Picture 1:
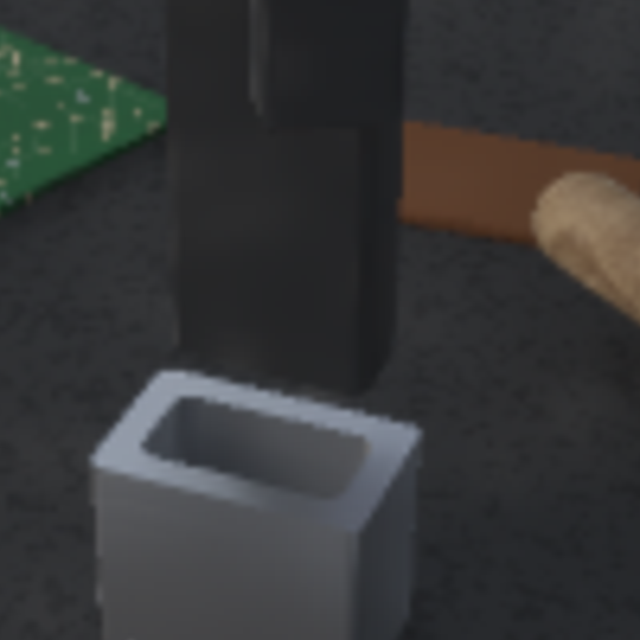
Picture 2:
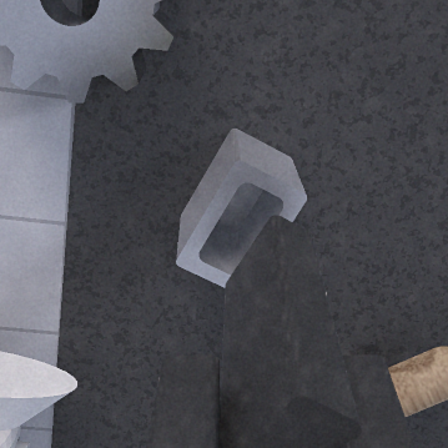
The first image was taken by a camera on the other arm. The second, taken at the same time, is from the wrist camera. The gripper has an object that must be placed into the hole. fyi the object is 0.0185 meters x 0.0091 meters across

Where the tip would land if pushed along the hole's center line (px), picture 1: (283, 412)
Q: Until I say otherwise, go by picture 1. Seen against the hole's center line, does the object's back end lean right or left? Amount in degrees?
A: Right, 0.1°
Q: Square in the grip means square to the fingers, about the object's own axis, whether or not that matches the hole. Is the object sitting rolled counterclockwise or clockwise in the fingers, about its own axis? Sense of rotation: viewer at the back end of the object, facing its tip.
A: Clockwise
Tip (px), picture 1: (284, 345)
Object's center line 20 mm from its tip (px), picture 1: (285, 153)
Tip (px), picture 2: (268, 262)
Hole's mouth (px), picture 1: (256, 445)
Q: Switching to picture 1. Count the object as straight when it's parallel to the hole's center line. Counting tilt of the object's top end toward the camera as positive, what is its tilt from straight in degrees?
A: 2.9°
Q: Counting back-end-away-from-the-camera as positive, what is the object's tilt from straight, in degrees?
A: -2.9 degrees
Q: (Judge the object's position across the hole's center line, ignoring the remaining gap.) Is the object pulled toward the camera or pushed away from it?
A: pushed
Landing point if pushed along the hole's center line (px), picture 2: (264, 243)
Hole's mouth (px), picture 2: (240, 230)
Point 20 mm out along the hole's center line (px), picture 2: (247, 285)
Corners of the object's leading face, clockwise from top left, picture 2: (273, 211), (315, 235), (263, 309), (222, 288)
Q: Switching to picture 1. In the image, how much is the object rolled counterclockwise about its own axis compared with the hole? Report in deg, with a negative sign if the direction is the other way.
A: -1.3
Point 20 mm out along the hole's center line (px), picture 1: (255, 253)
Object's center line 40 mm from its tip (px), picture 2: (283, 423)
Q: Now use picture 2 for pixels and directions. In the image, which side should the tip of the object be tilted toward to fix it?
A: Left
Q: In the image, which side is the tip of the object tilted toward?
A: Right
